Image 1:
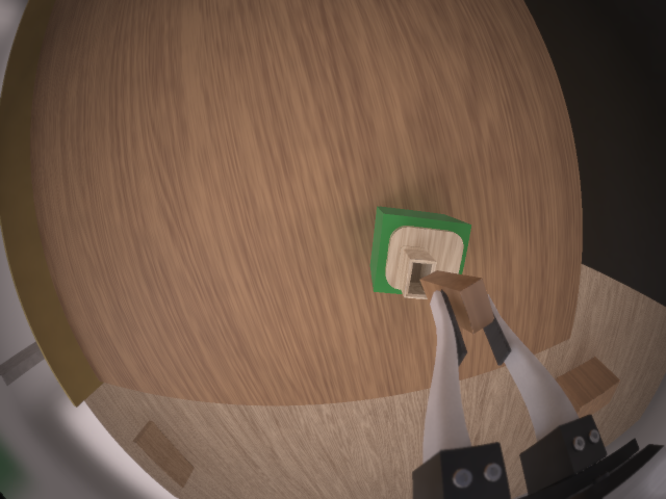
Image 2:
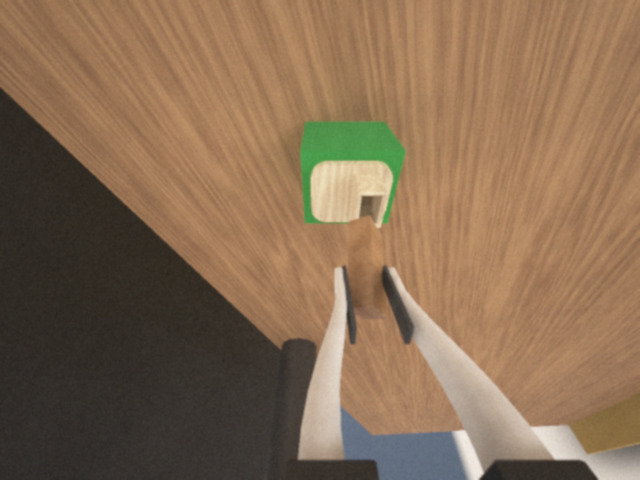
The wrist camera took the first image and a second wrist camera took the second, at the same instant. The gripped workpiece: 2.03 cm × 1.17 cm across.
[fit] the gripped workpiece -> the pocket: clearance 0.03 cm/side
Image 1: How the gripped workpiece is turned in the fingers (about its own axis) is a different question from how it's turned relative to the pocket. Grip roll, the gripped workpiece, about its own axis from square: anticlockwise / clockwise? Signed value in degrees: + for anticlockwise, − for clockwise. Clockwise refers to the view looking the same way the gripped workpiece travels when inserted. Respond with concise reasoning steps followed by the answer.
Across its tip, its midline runs from [428, 274] to [440, 305]
Square in the fingers, that would run from [436, 273] to [432, 307]
So it's rolled about 30° anticlockwise
So: 30
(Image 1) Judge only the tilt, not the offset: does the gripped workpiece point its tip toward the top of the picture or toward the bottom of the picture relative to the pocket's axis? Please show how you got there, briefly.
Tip at [434, 290]
30 mm back along its center line: [459, 299]
If it were straight, that would be at [450, 315]
The difference has a component of 14.7 px toward the top of the picture
At about 1.94 px/mm, that's 14.7 / 1.94 = 7.6 mm
Its back end leans asin(7.6 / 30) = 15° that way, so its tip points toward the bottom of the picture
So: down
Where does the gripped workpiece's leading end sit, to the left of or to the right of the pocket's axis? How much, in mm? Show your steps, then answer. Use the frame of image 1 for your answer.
Tip at [434, 290], pocket at [420, 279]
Gap along the axis ≈ 16.0 mm
Pushed straight in, it lands at [427, 280]
Its miss has a component of 7.4 px to the right
Scale that way ≈ 1.52 px/mm
Offset = 7.4 / 1.52 = 4.9 mm
So: 4.9 mm right
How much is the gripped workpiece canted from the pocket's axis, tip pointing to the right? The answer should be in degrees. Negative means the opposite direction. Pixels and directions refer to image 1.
-6
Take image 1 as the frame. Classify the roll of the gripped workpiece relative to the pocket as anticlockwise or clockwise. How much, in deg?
29° anticlockwise
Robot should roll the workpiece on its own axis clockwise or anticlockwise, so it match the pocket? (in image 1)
clockwise
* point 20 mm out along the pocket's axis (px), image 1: [428, 292]
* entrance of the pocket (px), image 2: [370, 211]
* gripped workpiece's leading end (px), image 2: [366, 228]
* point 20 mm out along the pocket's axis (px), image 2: [375, 232]
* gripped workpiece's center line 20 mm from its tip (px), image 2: [366, 259]
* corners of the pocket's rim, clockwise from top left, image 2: [362, 196], [383, 196], [377, 224], [358, 224]
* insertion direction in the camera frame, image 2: [0.00, -0.67, 0.74]
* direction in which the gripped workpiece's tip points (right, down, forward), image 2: [0.09, -0.84, 0.53]
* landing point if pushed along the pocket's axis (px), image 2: [362, 211]
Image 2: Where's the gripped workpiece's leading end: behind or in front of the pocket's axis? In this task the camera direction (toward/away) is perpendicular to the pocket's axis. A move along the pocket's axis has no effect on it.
in front
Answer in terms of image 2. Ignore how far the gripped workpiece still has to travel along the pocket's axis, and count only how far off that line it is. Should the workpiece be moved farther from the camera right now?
Yes
